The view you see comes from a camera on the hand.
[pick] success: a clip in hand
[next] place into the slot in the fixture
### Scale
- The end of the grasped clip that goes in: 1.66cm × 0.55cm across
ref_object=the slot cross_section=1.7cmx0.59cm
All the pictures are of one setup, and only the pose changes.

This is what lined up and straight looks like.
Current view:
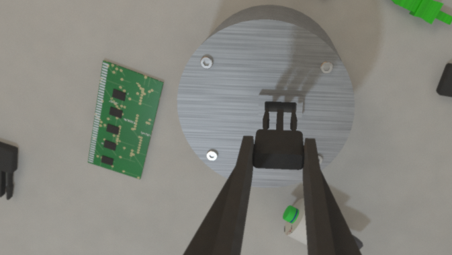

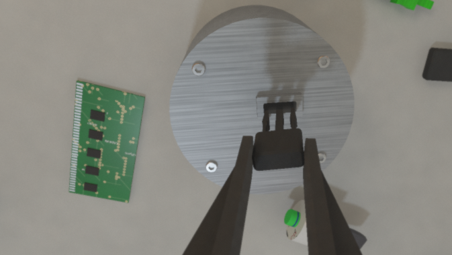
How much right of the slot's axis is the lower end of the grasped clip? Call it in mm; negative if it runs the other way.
-1.0

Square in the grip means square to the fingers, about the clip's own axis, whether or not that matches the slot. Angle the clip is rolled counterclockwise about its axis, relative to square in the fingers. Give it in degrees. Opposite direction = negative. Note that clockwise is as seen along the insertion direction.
9

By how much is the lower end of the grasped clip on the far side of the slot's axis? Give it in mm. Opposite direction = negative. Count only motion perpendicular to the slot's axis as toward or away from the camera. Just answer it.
2.3
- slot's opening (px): (280, 107)
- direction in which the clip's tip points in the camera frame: [0.03, -0.50, 0.87]
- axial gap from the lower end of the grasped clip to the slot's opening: 2.5 mm

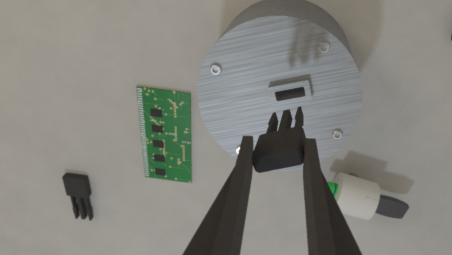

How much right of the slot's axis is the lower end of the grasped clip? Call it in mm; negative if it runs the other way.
0.0

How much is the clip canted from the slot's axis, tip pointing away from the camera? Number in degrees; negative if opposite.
3

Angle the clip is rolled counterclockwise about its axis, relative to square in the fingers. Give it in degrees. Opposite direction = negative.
18

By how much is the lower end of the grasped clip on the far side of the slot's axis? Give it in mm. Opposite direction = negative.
0.0
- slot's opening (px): (290, 94)
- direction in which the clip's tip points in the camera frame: [0.12, -0.50, 0.86]
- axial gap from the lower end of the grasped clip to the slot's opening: 27.0 mm

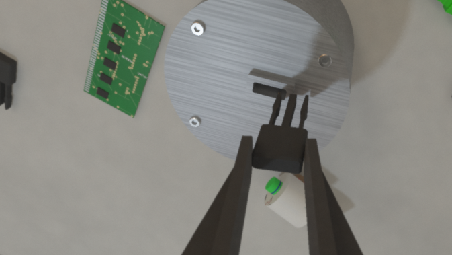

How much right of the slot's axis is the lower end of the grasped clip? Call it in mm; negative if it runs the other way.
12.4

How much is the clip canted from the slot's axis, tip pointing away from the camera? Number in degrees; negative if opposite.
-2

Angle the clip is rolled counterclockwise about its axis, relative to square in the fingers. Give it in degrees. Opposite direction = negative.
1
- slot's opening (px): (269, 91)
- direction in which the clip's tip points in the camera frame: [0.17, -0.67, 0.72]
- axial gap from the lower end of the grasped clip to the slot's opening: 0.8 mm
